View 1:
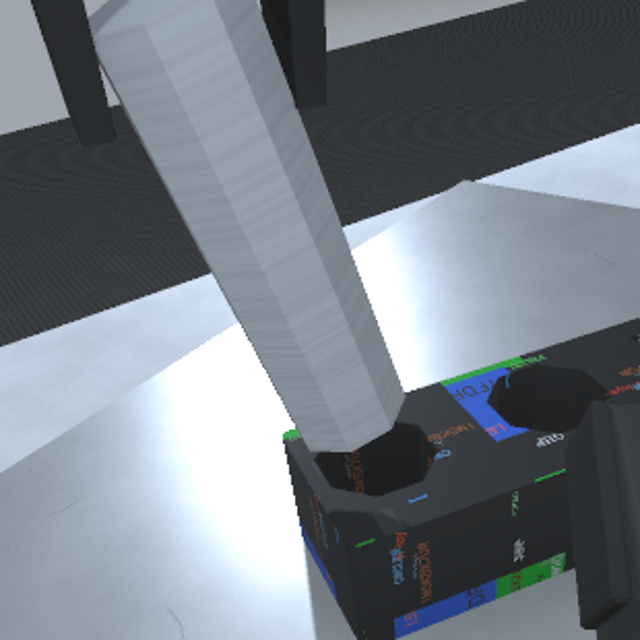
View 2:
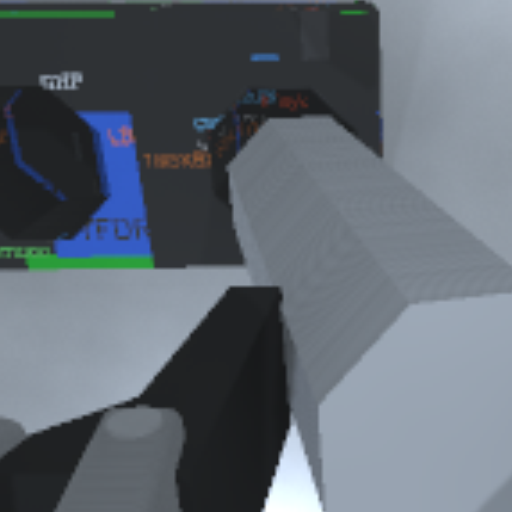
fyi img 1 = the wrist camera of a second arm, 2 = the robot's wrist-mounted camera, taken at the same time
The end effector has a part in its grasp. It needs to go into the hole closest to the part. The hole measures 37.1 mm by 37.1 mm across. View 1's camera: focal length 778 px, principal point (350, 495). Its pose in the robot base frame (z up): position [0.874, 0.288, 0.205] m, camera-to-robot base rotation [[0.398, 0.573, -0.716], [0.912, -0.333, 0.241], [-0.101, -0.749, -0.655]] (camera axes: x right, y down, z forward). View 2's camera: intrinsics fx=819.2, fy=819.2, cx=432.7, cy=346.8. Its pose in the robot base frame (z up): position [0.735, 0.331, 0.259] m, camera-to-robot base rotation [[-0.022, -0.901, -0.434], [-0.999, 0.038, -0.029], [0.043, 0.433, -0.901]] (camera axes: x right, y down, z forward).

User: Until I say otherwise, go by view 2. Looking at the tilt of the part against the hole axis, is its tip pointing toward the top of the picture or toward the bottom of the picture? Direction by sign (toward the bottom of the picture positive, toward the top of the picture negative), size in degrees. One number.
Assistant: 1
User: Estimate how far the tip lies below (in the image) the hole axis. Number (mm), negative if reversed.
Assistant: 2
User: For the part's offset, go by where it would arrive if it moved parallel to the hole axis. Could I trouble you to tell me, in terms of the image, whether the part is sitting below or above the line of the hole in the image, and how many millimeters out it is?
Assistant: Below, 2 mm
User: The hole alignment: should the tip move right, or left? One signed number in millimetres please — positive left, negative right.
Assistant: 7
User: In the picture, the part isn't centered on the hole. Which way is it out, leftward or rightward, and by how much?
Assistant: Rightward, 7 mm
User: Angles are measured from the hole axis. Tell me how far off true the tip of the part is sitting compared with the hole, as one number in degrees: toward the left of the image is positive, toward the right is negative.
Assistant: 15°
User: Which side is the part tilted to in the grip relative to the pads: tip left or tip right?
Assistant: Left
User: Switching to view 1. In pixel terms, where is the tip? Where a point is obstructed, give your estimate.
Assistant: (349, 411)
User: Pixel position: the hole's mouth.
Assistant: (376, 455)
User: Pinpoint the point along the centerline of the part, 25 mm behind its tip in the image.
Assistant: (321, 349)
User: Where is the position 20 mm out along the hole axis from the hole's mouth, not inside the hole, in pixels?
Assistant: (371, 404)
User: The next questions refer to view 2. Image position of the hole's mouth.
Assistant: (284, 163)
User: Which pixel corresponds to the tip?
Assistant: (303, 190)
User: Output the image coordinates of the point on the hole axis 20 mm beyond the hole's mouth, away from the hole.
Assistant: (274, 182)
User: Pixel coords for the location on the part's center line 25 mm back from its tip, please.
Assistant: (322, 217)
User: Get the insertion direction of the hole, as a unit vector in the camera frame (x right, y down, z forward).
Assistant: [-0.04, -0.43, 0.90]
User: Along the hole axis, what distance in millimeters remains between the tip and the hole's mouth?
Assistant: 18 mm
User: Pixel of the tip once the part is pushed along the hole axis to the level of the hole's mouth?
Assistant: (310, 171)
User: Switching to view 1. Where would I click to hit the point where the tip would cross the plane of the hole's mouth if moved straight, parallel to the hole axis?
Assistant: (354, 457)
